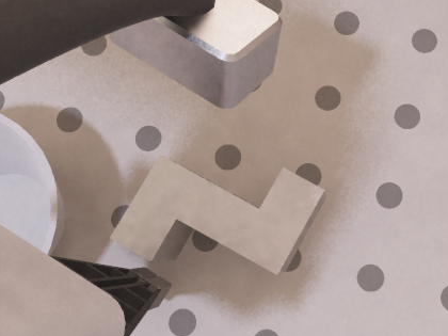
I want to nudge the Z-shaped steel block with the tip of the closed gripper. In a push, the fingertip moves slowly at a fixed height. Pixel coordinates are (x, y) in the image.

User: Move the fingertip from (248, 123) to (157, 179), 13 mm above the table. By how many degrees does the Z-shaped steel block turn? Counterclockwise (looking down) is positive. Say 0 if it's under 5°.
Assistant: 19
